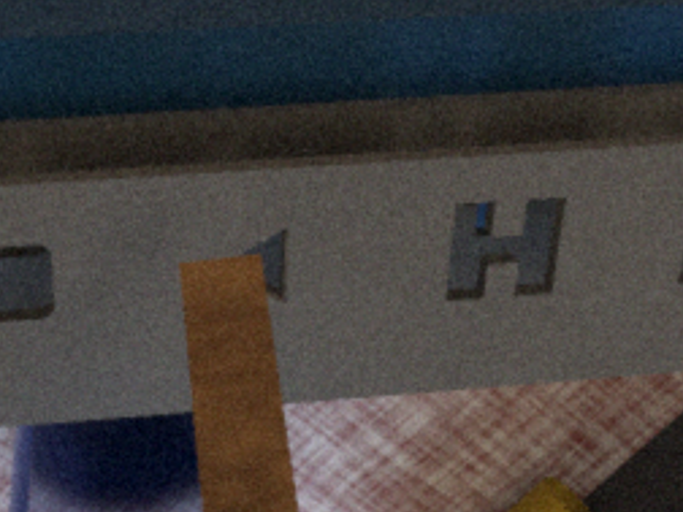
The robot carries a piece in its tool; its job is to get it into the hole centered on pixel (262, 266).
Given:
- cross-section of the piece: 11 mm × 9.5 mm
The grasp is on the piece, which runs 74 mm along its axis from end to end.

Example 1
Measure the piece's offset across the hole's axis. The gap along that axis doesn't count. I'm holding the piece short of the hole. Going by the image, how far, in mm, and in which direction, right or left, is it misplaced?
5.9 mm, left

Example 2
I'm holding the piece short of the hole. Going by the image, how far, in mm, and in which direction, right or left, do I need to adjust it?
5.9 mm, right

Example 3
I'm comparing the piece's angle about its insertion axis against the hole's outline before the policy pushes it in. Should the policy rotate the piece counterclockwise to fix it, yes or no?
Yes.

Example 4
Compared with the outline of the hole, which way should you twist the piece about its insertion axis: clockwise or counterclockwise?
Twist it counterclockwise.

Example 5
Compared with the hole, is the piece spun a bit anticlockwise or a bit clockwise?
clockwise

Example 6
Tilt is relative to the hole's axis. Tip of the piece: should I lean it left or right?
Left.

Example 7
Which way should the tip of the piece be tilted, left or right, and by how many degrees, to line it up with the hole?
Left, 9 degrees

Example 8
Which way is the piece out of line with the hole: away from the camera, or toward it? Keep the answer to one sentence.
It is out of line toward the camera.

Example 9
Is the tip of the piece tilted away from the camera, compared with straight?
No

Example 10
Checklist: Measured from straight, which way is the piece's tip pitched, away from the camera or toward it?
The tip is pitched 18° toward the camera.

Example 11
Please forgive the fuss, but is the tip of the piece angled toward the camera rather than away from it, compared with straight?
Yes
